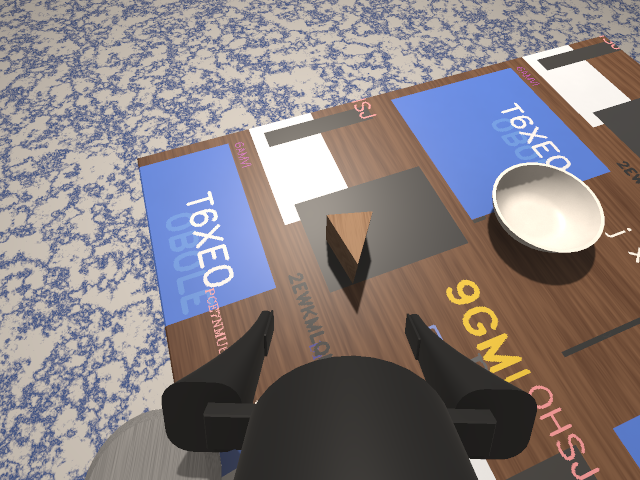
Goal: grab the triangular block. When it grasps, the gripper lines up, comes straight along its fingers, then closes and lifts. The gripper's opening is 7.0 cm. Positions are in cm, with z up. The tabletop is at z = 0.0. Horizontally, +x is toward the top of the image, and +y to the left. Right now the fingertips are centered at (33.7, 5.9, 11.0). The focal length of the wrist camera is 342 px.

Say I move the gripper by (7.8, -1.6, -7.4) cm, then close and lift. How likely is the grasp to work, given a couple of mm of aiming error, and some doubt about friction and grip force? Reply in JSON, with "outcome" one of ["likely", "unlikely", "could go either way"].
{"outcome": "likely"}

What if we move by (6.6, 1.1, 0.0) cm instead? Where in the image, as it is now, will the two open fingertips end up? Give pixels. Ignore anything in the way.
(262, 214) and (375, 216)

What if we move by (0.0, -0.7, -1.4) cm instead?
(288, 326) and (411, 329)

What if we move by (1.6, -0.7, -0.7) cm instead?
(288, 294) and (411, 297)

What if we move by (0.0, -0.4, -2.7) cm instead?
(285, 331) and (402, 334)
